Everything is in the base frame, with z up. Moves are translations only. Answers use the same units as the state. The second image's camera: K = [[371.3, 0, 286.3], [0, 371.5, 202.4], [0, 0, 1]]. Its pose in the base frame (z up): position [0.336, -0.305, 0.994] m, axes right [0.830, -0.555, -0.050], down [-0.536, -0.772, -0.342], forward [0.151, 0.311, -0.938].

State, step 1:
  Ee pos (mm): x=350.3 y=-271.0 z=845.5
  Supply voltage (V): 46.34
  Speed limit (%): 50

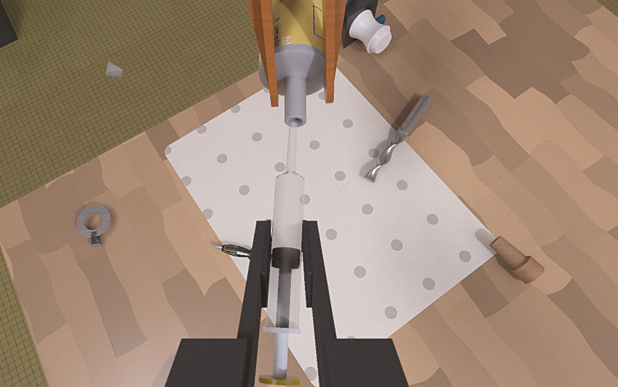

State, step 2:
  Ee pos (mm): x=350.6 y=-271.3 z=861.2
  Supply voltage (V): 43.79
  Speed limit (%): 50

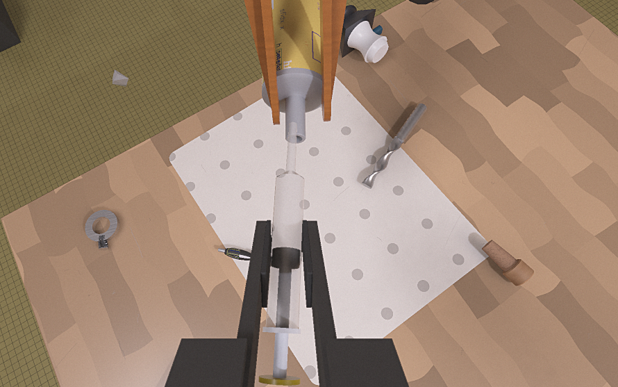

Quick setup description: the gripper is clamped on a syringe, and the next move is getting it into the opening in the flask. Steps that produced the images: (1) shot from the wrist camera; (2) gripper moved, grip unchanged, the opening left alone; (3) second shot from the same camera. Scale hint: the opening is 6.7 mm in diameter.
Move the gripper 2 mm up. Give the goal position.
x=350.6 y=-271.3 z=863.2
